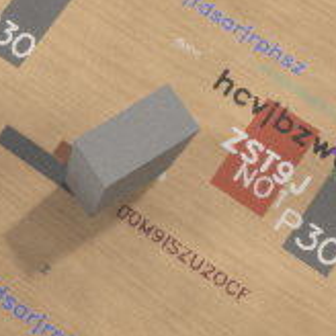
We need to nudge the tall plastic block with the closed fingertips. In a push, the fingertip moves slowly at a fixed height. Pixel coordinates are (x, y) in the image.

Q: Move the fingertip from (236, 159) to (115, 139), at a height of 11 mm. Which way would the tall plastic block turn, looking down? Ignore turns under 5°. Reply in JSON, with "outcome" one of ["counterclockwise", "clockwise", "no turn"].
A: {"outcome": "counterclockwise"}
